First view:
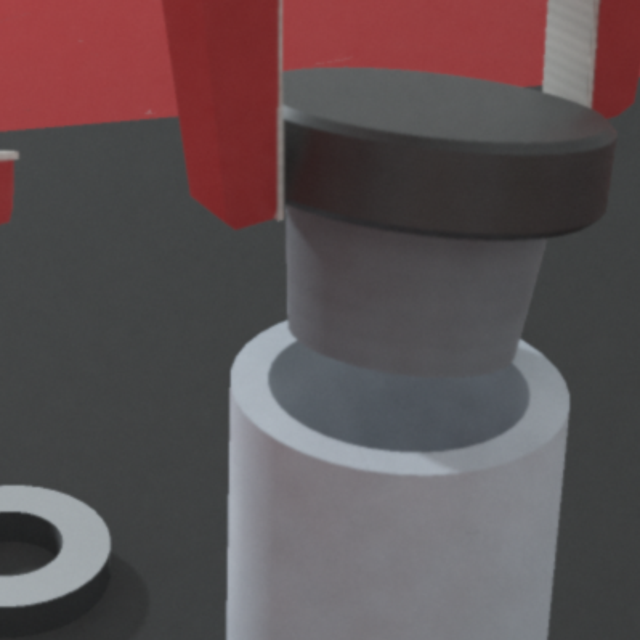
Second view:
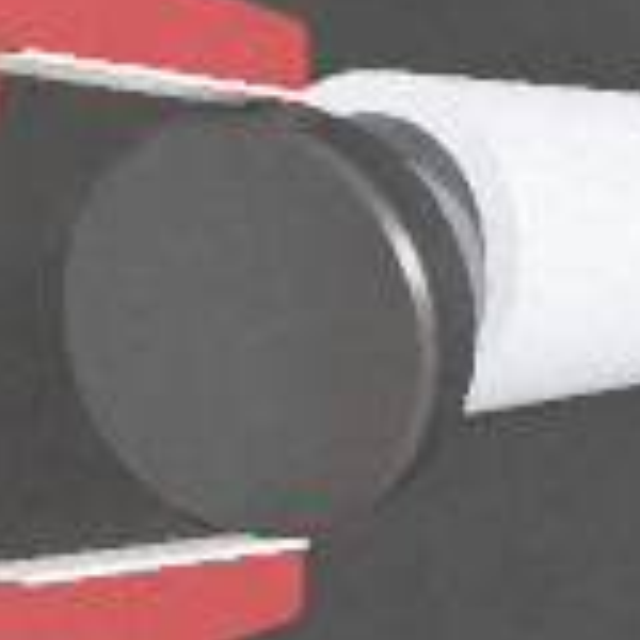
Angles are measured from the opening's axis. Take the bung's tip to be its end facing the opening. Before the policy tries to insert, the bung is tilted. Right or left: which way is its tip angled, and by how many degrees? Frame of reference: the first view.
Left, 4 degrees
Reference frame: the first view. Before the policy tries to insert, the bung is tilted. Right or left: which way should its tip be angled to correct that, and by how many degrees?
Right, 4 degrees
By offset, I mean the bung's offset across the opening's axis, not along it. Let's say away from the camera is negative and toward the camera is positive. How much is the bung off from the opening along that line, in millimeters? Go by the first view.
-4 mm
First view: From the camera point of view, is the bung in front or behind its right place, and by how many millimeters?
Behind, 4 mm
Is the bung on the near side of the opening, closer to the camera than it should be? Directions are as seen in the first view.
No
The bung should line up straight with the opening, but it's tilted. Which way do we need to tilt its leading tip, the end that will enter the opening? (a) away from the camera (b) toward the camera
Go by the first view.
a
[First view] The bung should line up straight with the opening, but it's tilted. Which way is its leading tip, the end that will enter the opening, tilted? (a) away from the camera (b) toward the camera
b
